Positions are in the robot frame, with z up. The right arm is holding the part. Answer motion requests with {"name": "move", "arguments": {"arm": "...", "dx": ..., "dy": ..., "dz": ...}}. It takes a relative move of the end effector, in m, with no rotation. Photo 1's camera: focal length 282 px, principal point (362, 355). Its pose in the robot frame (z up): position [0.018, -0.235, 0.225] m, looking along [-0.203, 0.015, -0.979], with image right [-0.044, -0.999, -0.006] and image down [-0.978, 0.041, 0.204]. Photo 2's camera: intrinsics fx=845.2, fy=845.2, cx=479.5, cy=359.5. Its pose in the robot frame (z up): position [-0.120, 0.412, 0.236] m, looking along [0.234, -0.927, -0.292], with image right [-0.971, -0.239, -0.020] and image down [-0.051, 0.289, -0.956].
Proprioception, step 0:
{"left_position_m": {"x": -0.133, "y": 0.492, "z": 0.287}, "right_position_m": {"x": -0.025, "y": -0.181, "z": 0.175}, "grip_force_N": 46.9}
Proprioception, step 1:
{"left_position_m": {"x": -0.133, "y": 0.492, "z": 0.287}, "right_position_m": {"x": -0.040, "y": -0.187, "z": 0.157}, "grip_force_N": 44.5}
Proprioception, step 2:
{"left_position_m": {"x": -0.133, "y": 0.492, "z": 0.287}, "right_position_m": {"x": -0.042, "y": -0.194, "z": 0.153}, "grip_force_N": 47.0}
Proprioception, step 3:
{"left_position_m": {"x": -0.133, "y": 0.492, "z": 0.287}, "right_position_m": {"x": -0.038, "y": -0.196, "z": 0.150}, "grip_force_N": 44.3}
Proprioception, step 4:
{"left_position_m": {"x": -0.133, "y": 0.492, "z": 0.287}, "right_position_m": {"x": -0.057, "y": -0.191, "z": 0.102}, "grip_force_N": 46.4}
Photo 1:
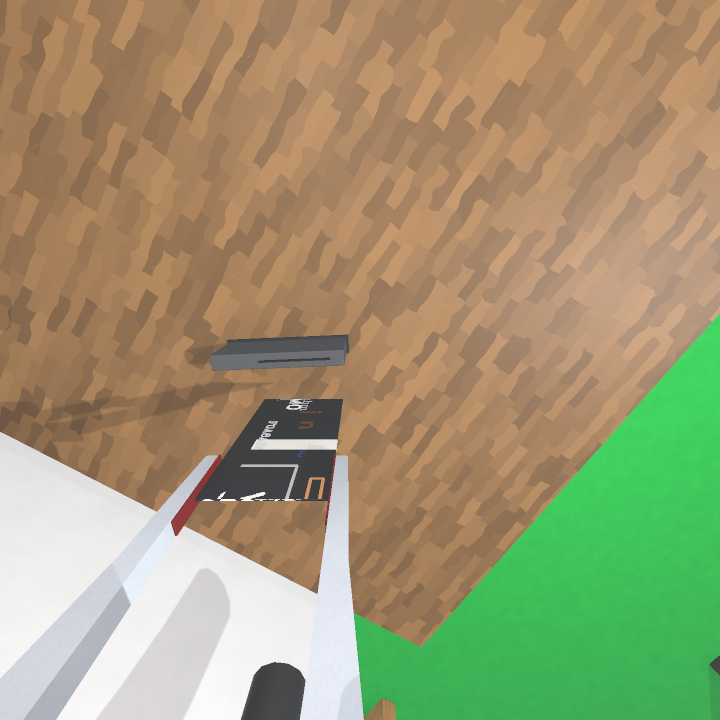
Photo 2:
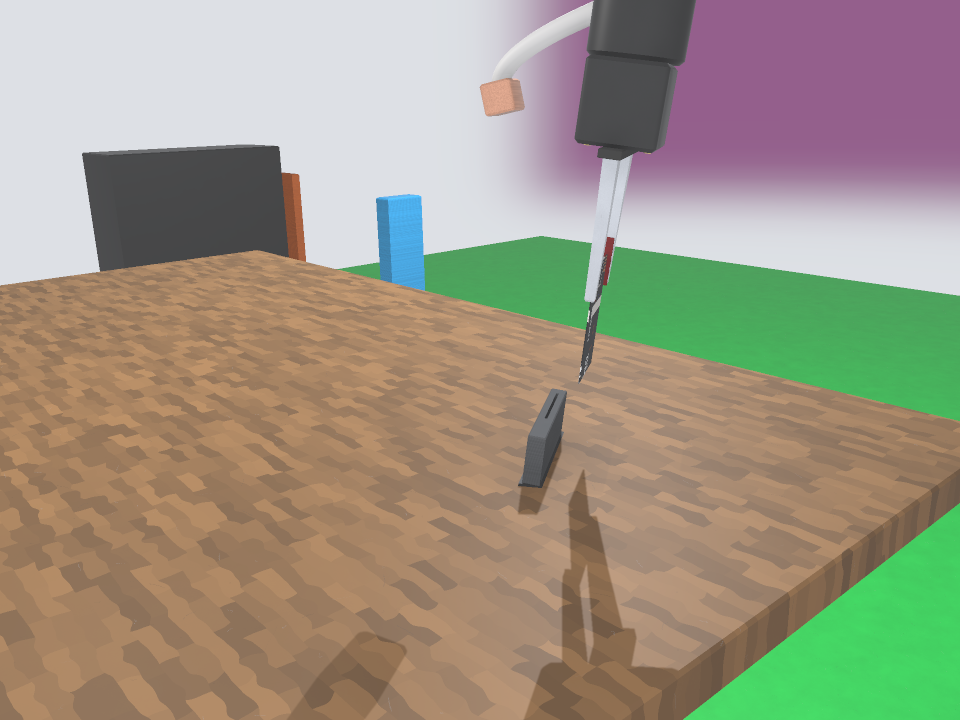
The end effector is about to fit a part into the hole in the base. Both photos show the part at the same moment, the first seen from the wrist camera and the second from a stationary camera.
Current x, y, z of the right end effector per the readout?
{"x": -0.057, "y": -0.191, "z": 0.102}
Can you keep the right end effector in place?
{"name": "move", "arguments": {"arm": "right", "dx": 0.000, "dy": 0.000, "dz": 0.000}}
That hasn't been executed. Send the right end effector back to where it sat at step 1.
{"name": "move", "arguments": {"arm": "right", "dx": 0.017, "dy": 0.004, "dz": 0.055}}
